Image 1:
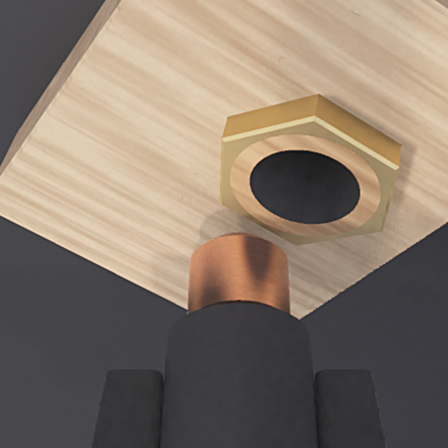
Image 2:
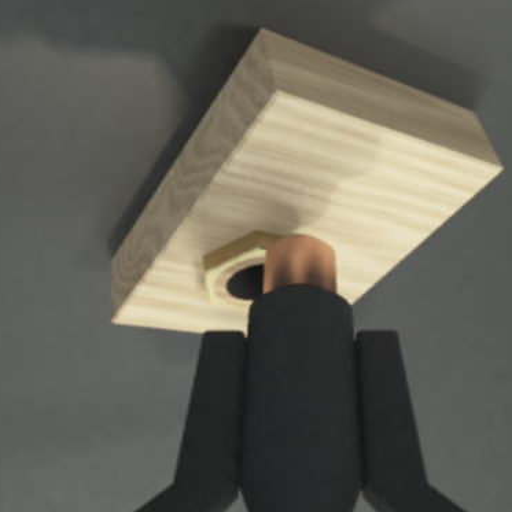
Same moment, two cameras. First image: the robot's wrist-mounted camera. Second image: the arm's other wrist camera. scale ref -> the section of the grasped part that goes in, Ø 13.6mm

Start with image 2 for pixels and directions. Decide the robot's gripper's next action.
Swing the grasped part's rear end 11° right and 2° farther from the camera, pivoting on its tip. Shift the grasped part 9.2 mm left and 12.5 mm farther from the camera. Then push it straight in.
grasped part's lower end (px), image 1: (238, 252)
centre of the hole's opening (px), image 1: (304, 188)
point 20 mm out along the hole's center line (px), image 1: (280, 320)
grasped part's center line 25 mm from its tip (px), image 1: (238, 423)
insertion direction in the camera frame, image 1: [0.19, -0.72, 0.67]
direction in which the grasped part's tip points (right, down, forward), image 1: [0.00, -0.74, 0.67]
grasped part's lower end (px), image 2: (300, 248)
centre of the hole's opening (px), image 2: (260, 282)
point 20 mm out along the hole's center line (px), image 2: (275, 373)
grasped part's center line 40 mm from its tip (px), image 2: (300, 468)
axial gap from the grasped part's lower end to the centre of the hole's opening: 2.0 mm
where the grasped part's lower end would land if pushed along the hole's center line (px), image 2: (298, 240)
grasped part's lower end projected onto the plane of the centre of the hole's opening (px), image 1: (241, 241)
